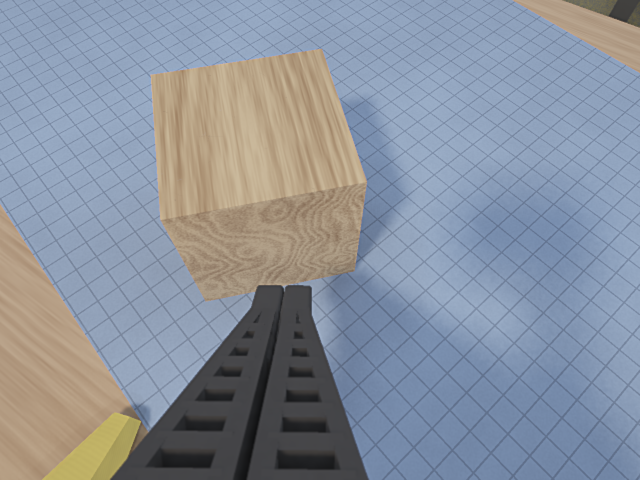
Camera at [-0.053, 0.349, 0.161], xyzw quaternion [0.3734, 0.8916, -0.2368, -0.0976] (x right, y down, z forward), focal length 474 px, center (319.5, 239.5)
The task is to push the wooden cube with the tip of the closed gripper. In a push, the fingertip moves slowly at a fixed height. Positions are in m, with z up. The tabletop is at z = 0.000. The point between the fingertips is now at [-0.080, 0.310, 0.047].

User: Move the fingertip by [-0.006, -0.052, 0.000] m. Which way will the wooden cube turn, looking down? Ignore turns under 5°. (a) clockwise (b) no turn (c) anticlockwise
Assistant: a

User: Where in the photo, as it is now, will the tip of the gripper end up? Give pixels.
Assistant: [181, 175]

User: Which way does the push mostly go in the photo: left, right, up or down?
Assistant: up

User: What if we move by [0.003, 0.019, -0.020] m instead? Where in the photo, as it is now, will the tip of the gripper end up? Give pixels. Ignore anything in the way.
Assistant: [328, 379]

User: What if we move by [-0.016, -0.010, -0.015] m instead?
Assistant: [304, 265]

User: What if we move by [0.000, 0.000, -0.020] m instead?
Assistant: [289, 328]

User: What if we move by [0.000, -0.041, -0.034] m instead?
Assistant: [211, 263]
